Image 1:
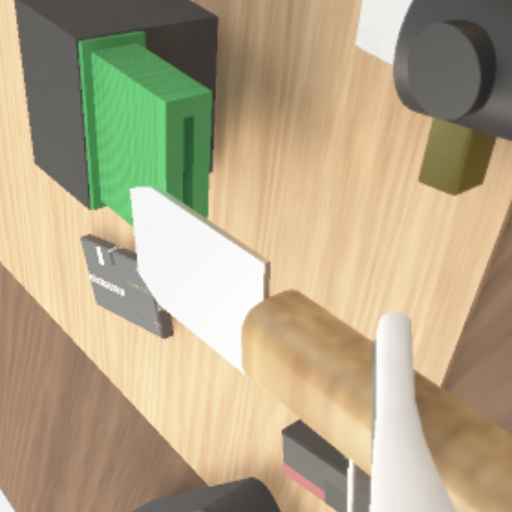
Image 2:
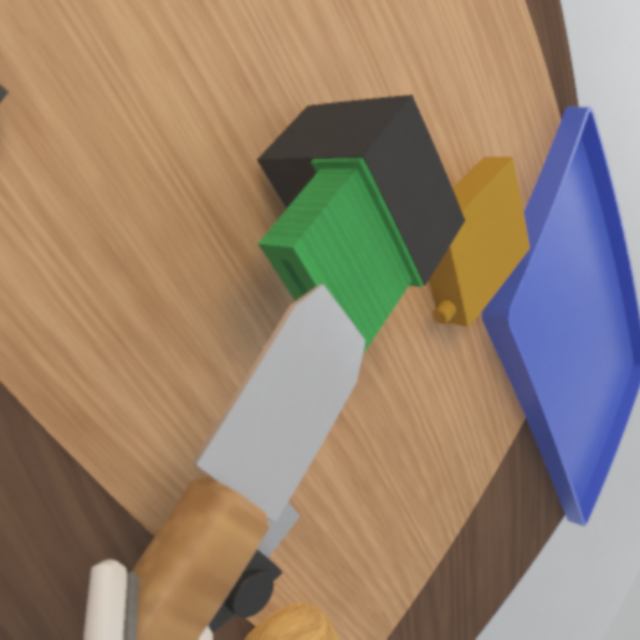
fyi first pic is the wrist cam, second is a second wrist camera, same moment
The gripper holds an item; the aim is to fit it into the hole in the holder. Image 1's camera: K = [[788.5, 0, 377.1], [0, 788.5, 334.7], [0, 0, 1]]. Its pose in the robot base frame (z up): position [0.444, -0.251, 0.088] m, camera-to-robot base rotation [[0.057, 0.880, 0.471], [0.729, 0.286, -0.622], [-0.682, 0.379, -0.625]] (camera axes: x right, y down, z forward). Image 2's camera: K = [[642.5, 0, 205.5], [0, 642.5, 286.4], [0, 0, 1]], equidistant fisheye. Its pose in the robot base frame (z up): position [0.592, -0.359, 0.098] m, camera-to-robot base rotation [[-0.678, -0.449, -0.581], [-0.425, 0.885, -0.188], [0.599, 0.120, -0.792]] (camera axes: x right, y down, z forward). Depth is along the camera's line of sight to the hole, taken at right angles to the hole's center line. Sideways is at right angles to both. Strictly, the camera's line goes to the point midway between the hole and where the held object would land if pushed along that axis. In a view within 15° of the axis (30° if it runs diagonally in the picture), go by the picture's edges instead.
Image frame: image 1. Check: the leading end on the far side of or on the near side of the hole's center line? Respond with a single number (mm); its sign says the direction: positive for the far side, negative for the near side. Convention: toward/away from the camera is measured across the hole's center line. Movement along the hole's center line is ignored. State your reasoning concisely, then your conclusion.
Image 1: leading end at (136, 231), hole at (188, 177)
Image 2: leading end at (344, 313), hole at (311, 303)
Let g be the gap along the axis, d the offset away from image 1's camera, and s the offset downward in image 1
s ≈ 15.3 mm
In image 1 it looks -1.9 mm out along the axis: 0.72 g + 0.69 d - 0.04 s = -1.9
In image 2 it looks 6.4 mm across the axis (right is positive): -1.0 d - 0.02 s = 6.4
Solving: g = 4.6 mm, d = -6.7 mm
=> -6.7
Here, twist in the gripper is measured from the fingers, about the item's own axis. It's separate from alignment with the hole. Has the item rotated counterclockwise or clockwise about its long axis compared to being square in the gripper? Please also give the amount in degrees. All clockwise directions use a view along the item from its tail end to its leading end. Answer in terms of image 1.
0°
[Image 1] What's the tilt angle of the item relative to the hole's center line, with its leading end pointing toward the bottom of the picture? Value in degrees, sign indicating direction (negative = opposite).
+3
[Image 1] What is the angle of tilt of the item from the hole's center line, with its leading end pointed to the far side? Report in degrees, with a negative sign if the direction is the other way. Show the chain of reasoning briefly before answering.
If it were straight, the item would be seen about 45° from end-on
It's seen about 39° from end-on
Its tail end leans 45 - 39 = 6° to the near side, so its leading end points to the far side
=> +6
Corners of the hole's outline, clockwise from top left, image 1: (183, 118), (194, 115), (192, 230), (182, 233)
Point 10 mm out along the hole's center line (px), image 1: (217, 199)
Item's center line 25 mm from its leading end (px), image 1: (209, 286)
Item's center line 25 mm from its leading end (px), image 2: (282, 419)
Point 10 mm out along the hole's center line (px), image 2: (286, 336)
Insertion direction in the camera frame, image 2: [0.61, -0.71, 0.36]
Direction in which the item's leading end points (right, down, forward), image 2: [0.53, -0.78, 0.33]
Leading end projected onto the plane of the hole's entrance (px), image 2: (356, 296)
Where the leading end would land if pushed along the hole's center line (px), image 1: (122, 220)
